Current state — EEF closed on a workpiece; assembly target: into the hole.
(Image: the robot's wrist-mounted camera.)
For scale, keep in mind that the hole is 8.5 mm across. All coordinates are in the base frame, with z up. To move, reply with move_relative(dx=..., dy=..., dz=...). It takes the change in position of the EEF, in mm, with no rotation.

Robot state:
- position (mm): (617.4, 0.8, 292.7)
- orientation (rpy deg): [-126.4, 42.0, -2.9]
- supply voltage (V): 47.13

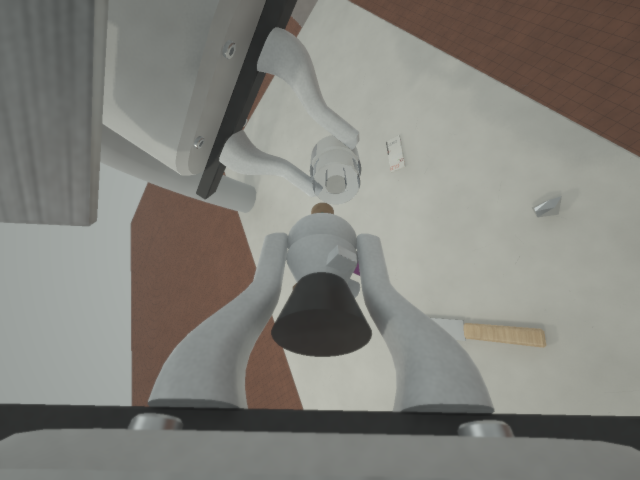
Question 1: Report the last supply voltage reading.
47.13 V
